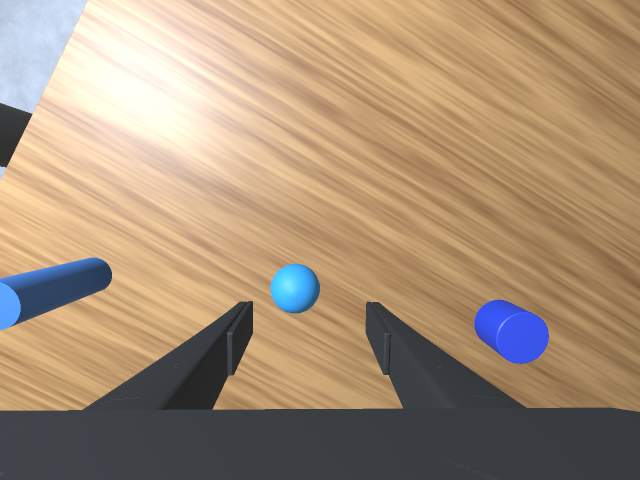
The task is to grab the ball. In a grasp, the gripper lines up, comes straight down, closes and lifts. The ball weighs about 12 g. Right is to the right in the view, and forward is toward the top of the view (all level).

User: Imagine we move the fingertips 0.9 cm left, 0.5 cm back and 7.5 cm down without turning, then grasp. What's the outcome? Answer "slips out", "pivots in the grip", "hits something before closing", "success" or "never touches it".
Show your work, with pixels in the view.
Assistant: Open fingertips: (259, 286) and (334, 287)
Their height above the table: 1.2 cm
Way in: clear.
The fingers overlap it by 2.1 cm from their tips.
Width at the pads: 3.2 cm
Once gripped, the pads press on it head-on.
Weight: about 12 g
Center of mass: (295, 288), 0.0 cm horizontally from the middle of where it's gripped
The pads can hold that.
Answer: success
